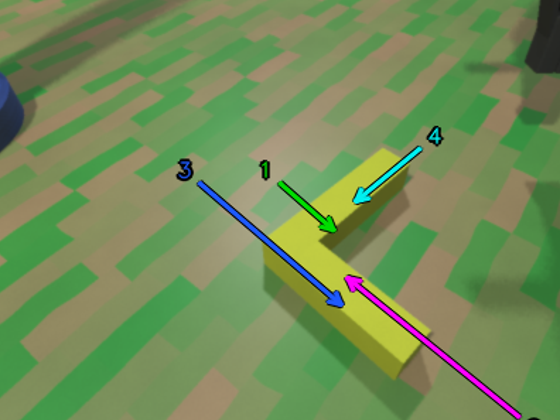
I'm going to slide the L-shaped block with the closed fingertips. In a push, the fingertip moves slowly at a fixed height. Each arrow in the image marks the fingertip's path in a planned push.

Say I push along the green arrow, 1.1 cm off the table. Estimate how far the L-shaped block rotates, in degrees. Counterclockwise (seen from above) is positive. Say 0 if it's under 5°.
0
